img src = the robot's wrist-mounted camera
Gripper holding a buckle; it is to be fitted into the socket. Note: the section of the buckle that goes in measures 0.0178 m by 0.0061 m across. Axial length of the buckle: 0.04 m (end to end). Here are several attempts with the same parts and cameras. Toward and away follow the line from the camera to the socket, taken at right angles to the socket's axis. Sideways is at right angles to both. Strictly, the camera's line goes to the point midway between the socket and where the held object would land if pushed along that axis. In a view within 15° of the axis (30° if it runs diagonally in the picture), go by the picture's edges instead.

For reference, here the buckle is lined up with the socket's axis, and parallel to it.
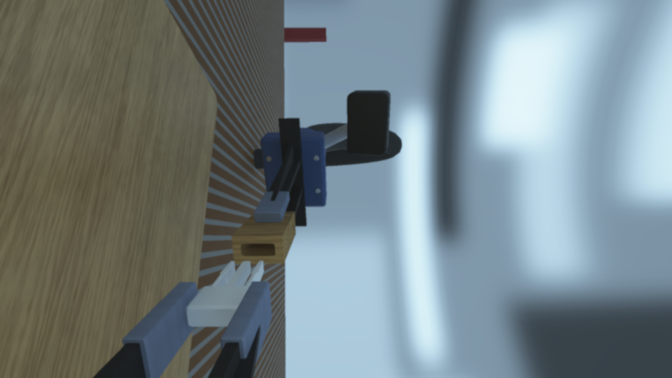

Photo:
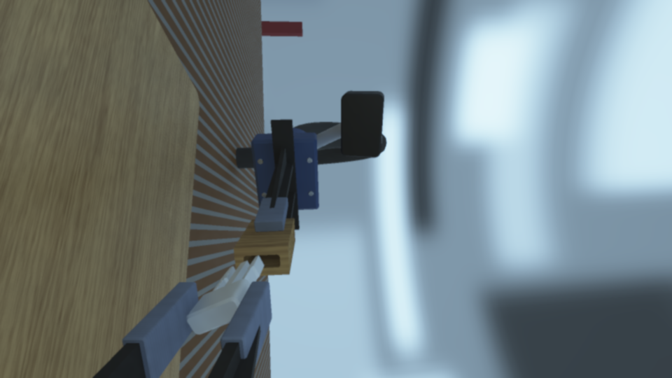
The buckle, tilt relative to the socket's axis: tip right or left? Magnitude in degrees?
4° right
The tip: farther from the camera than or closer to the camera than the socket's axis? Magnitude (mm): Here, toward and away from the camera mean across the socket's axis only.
0.9 mm closer
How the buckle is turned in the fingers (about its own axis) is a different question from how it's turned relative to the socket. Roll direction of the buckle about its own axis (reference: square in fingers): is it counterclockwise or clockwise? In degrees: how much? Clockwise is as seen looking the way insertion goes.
23° counterclockwise
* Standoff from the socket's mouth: 11.3 mm

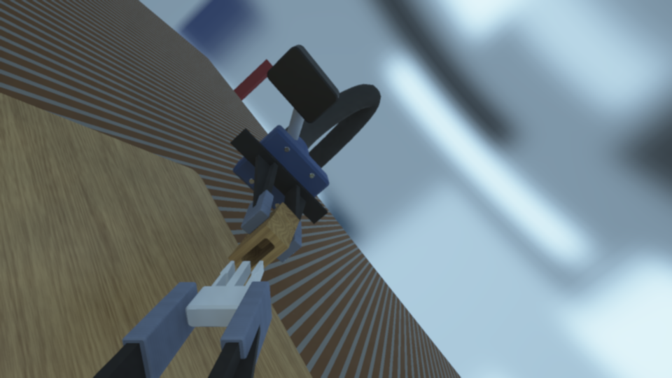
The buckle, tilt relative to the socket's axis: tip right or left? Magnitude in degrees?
0°
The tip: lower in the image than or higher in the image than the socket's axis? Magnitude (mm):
2.5 mm lower
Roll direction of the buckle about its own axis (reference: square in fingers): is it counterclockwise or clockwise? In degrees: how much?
0°
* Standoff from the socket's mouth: 9.9 mm
